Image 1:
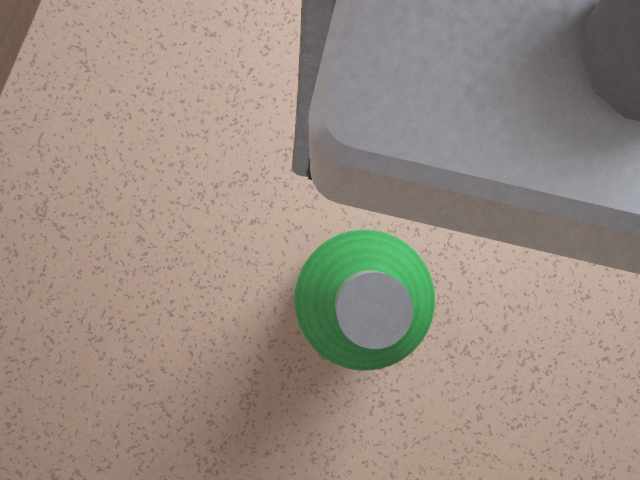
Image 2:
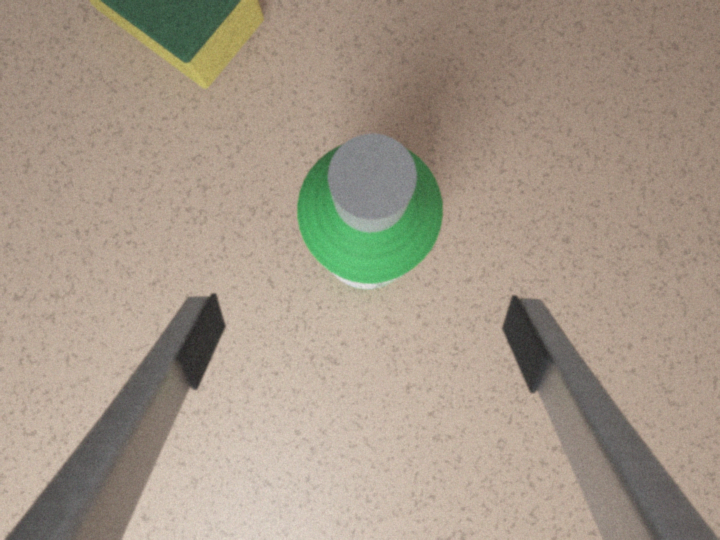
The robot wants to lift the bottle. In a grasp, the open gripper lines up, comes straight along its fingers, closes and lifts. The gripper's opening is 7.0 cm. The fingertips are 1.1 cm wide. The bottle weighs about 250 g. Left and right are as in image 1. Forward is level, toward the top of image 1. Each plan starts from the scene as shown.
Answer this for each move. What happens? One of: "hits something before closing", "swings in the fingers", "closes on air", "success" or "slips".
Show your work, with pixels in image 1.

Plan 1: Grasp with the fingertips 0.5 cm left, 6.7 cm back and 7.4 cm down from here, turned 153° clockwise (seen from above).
Open fingertips: [305, 373] and [451, 339]
Their height above the table: 8.7 cm
Way in: clear.
The fingers overlap it by 1.0 cm from their tips.
They meet a corner or a slope.
That's too steep for friction to hold.
Answer: slips

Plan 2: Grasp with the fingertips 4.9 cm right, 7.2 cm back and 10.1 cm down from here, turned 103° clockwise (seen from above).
Open fingertips: [445, 414] and [505, 293]
Their height above the table: 5.9 cm
Way in: clear.
Between the pads: nothing. They close 4.4 cm to the side of it.
Answer: closes on air

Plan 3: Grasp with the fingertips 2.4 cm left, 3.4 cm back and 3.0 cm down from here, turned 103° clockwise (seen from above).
Open fingertips: [300, 374] and [382, 210]
Their height above the table: 13.1 cm
Way in: clear.
The fingers overlap it by 1.5 cm from their tips.
Width at the pads: 2.7 cm
Once gripped, the pads press on it head-on.
Weight: about 250 g
Center of mass: [358, 292]
The pads can hold that.
Answer: success

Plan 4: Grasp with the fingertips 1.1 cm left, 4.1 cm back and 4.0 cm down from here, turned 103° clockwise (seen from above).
Open fingertips: [335, 386] and [412, 230]
Their height above the table: 12.1 cm
Way in: clear.
The fingers overlap it by 2.1 cm from their tips.
Width at the pads: 2.7 cm
Once gripped, the pads press on it head-on.
Weight: about 250 g
Center of mass: [358, 292]
The pads can hold that.
Answer: success

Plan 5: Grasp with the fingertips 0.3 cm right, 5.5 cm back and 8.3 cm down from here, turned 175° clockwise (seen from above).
Open fingertips: [321, 316] and [463, 337]
Their height above the table: 7.7 cm
Way in: a finger hits the bottle at [316, 347].
Answer: hits something before closing

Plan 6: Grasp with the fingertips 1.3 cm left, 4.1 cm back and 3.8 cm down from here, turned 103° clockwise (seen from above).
Open fingertips: [329, 386] and [408, 229]
Their height above the table: 12.2 cm
Way in: clear.
The fingers overlap it by 2.2 cm from their tips.
Width at the pads: 2.7 cm
Once gripped, the pads press on it head-on.
Weight: about 250 g
Center of mass: [358, 292]
The pads can hold that.
Answer: success
